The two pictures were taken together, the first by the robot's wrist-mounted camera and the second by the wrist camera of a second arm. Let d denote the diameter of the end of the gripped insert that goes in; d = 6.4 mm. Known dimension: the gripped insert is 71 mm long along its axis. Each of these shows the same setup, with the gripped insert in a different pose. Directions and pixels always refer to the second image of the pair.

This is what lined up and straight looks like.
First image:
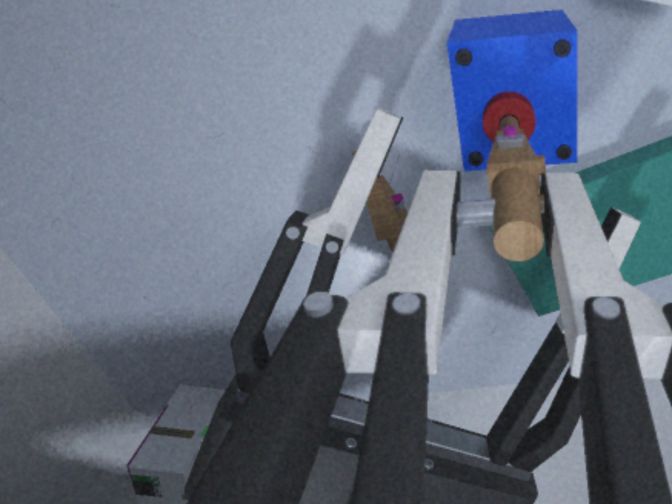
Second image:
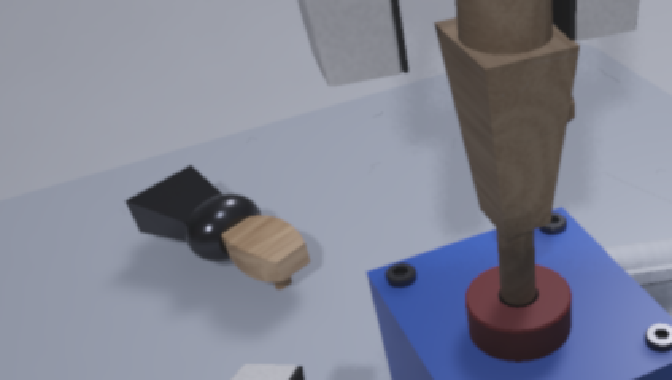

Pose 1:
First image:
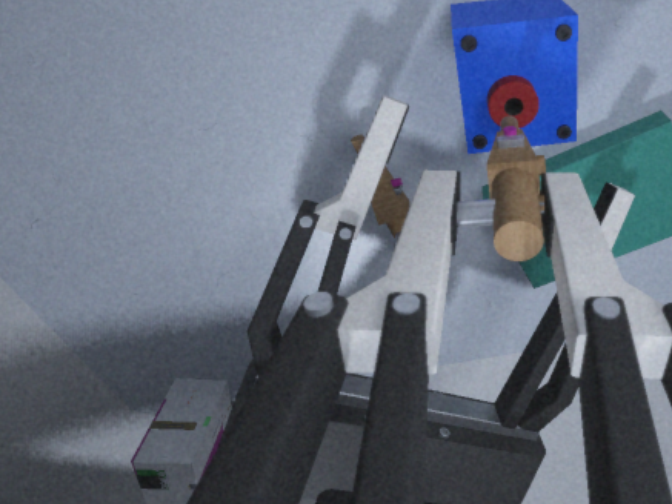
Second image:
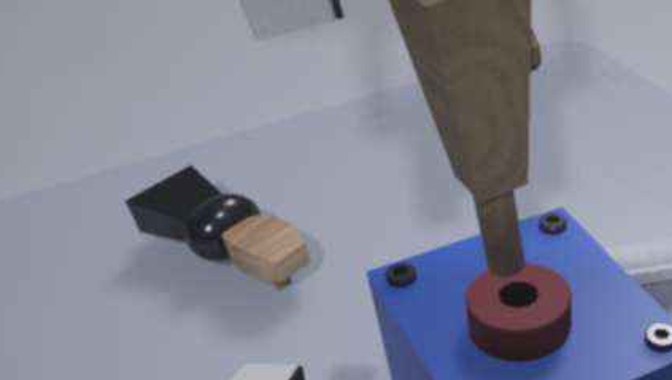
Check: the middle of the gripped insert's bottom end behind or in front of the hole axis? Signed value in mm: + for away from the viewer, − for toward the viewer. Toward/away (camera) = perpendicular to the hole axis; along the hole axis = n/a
-3.4
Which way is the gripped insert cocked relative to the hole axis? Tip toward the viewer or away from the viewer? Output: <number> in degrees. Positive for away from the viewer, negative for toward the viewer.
-1

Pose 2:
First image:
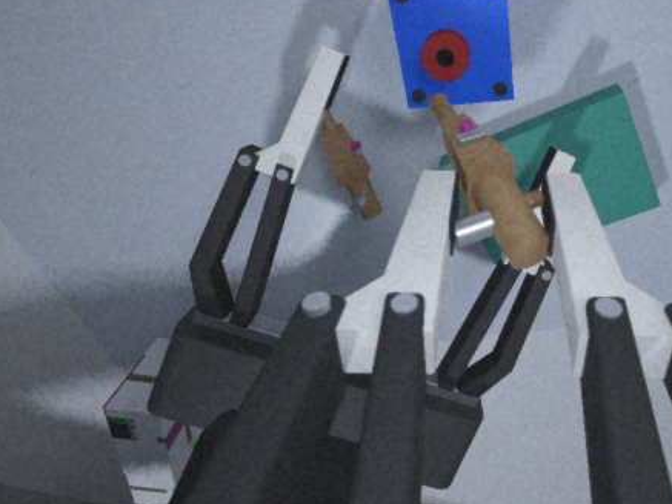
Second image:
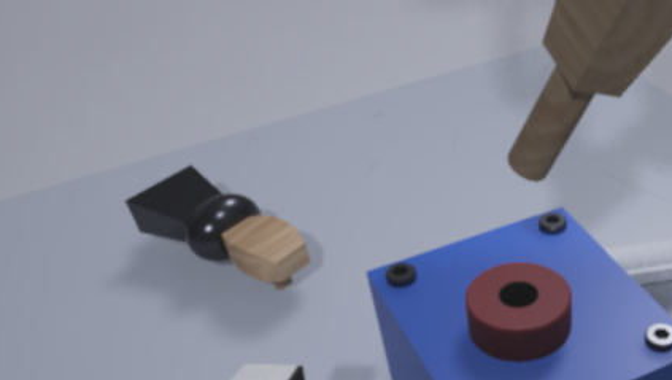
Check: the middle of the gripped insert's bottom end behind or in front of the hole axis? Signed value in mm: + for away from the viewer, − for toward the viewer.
-6.5
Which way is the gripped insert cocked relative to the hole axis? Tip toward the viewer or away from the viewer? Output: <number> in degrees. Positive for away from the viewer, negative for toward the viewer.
+4
